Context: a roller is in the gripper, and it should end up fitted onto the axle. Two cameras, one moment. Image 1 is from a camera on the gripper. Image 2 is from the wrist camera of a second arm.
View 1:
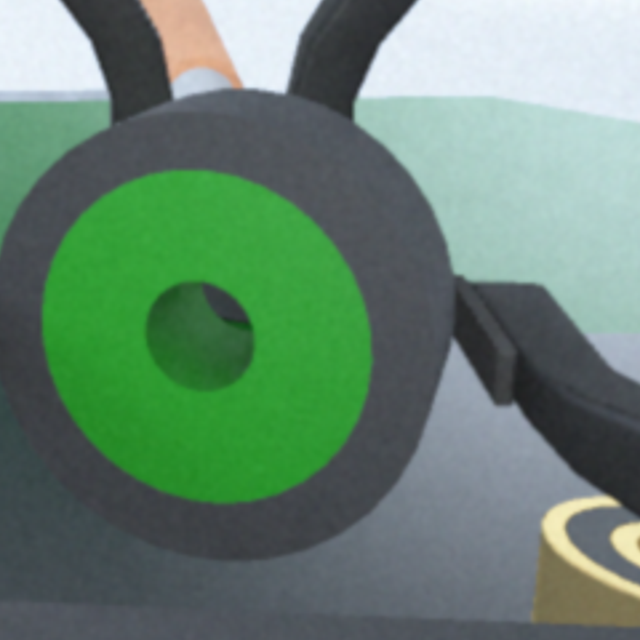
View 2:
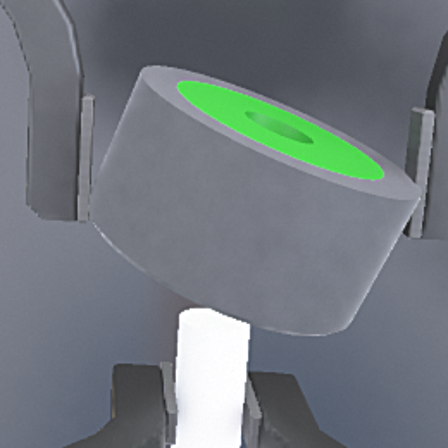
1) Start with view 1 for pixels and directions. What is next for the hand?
Swing the roller's tail end 16 degrees to the right and 14 degrees further from the camera, pivoting on its leading end. Move the roller 1.2 mm to the right and 3.3 mm nearer to the camera. Then slide it straight on.
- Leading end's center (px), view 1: (249, 283)
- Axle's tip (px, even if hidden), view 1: (241, 219)
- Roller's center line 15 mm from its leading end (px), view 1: (209, 325)
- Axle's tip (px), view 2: (214, 319)
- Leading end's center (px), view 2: (215, 257)
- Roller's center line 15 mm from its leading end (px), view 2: (266, 152)
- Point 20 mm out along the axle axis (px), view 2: (226, 161)
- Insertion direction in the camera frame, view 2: [-0.03, 0.98, 0.20]
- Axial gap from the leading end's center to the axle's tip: 7.1 mm
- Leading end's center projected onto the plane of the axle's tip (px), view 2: (212, 310)
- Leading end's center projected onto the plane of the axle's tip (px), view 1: (240, 254)
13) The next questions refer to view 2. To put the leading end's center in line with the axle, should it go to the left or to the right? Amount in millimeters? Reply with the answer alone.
Right, 0.4 mm
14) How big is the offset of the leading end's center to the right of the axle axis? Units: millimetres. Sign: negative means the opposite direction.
-0.4
